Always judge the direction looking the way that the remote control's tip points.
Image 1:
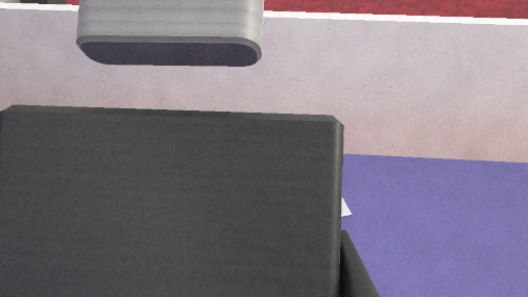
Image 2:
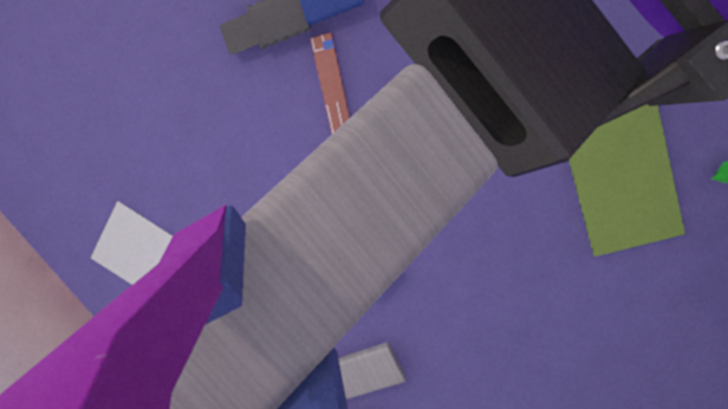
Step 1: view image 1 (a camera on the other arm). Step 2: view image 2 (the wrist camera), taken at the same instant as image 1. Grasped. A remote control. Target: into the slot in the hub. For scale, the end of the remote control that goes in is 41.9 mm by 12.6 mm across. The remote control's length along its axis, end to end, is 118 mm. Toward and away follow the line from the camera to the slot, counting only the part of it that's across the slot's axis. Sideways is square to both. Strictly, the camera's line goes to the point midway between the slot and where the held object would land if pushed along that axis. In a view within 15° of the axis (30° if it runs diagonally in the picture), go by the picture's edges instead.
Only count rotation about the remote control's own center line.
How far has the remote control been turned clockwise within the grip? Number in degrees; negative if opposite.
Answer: -17.2

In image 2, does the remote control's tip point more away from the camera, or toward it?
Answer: Away
